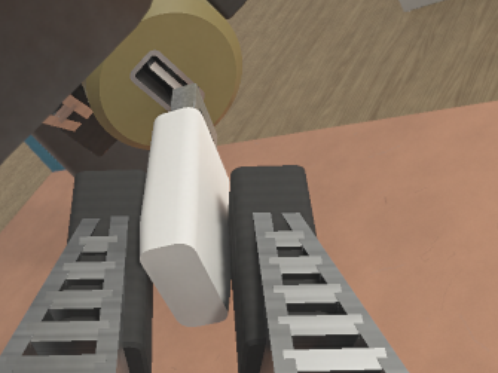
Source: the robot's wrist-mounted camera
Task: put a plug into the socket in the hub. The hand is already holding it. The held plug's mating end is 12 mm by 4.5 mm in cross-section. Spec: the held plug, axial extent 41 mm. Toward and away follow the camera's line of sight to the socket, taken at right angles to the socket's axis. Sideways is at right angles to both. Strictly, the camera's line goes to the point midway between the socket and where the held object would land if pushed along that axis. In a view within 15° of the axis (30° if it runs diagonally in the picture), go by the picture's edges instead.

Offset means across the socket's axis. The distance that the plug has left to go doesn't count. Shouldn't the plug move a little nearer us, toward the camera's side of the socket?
Yes
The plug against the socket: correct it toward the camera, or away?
toward the camera
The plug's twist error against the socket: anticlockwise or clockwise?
The twist error is clockwise.
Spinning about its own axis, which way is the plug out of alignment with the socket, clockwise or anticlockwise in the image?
It's out clockwise.
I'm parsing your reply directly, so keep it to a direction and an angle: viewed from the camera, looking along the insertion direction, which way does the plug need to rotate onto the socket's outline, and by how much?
counterclockwise 22°
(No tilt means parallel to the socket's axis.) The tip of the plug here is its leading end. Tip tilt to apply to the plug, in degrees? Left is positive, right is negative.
+19°
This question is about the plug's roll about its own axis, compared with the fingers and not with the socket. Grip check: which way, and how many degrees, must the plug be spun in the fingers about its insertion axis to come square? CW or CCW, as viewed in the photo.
CW 19°
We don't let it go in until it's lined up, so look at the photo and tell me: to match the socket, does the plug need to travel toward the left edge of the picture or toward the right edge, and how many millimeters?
Toward the left edge, 1.5 mm
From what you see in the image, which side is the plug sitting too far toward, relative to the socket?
The right
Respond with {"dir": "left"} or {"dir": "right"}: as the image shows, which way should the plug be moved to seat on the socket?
{"dir": "left"}
